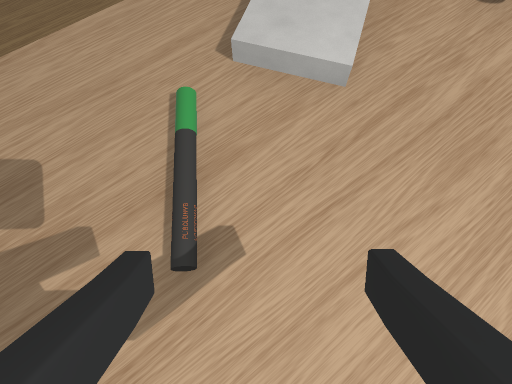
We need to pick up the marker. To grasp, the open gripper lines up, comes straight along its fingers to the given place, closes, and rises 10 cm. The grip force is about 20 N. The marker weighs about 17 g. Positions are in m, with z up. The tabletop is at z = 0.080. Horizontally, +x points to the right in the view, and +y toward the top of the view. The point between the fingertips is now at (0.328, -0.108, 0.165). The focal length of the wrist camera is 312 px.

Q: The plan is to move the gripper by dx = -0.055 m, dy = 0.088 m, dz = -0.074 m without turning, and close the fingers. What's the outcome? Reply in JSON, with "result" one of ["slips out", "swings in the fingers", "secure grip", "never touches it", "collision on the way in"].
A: {"result": "secure grip"}

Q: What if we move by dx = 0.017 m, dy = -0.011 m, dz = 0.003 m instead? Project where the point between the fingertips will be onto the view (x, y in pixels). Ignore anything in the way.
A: (308, 303)

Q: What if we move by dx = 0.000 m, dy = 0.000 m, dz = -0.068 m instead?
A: (259, 295)

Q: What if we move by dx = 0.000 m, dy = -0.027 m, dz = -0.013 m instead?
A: (259, 353)

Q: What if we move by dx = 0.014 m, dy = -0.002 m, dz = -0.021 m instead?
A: (290, 285)

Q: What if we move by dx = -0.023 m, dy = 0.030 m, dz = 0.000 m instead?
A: (203, 199)

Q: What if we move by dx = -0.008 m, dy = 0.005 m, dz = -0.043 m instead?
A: (243, 277)
